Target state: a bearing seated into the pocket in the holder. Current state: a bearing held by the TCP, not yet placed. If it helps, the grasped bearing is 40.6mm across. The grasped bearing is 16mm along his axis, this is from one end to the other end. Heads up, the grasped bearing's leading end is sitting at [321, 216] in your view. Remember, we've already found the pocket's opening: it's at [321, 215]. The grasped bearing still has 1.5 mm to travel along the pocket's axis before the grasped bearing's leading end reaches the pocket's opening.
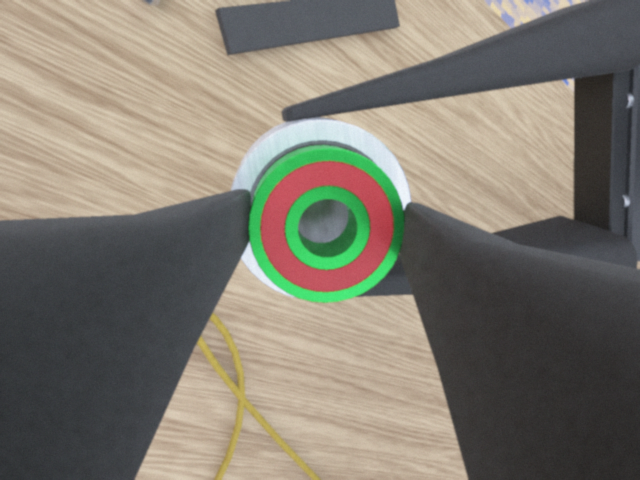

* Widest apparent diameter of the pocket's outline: 141 px
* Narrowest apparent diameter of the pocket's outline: 136 px
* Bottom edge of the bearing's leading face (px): [321, 283]
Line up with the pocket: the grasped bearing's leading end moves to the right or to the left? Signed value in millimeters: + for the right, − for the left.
0
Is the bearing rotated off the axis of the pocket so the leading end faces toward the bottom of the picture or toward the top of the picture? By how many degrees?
2.4° down
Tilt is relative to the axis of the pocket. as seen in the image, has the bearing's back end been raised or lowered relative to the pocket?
it's been raised.
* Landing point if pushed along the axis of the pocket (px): [321, 215]
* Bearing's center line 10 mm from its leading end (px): [325, 223]
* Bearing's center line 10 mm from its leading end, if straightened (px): [325, 225]
